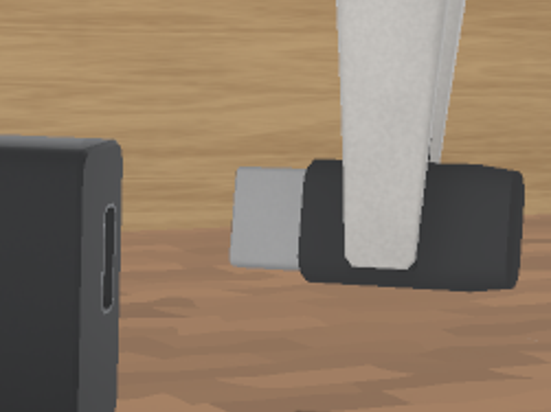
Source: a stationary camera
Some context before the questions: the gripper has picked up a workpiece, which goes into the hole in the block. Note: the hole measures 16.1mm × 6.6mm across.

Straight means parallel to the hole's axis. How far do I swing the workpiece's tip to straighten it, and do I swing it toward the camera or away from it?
12°, toward the camera
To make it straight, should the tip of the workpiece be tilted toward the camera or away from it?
The tip should be tilted 12° toward the camera.
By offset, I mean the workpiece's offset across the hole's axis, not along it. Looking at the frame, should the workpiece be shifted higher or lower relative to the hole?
Lower
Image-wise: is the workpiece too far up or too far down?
Too far up
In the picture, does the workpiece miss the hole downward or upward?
It misses upward in the picture.
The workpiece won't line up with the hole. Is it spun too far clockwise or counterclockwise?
It's spun 12° too far clockwise.
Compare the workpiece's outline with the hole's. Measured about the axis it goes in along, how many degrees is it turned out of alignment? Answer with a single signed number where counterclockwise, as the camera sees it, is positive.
-12 degrees
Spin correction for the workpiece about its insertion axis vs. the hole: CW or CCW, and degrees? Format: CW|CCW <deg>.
CCW 12
